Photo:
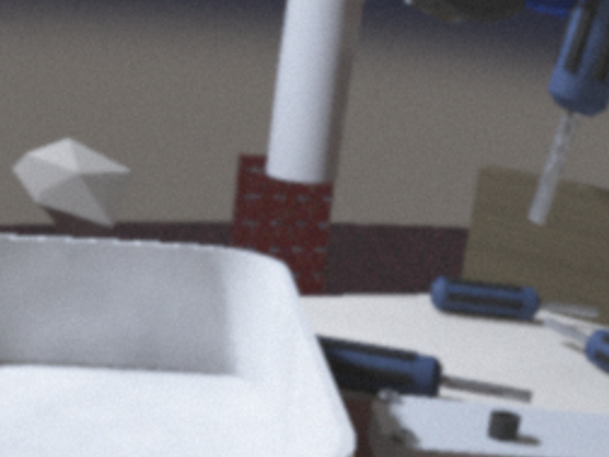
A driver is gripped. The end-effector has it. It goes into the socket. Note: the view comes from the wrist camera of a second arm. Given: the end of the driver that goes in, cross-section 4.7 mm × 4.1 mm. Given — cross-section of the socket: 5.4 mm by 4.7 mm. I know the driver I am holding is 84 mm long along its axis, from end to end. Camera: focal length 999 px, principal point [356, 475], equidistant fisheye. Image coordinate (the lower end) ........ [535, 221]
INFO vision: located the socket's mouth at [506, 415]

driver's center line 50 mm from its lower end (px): [595, 46]
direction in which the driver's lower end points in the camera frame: [-0.27, 0.84, 0.48]
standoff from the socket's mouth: 56.7 mm
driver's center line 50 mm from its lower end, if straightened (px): [565, 38]
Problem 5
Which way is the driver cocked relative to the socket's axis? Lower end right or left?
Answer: left
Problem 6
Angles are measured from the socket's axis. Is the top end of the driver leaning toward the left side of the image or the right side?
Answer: Right side
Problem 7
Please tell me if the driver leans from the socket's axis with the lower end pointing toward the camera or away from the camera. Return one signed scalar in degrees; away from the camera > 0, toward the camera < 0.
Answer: 4
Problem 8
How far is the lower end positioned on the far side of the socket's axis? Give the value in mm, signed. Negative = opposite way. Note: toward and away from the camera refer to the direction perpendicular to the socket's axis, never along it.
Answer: -1.7
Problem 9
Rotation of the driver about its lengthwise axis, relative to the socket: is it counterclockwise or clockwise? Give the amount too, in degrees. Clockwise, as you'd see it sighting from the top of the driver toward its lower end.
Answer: Unclear from this view: probably between 36° clockwise and 28° counterclockwise. I'd look again from closer, or from another side.
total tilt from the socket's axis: 10°
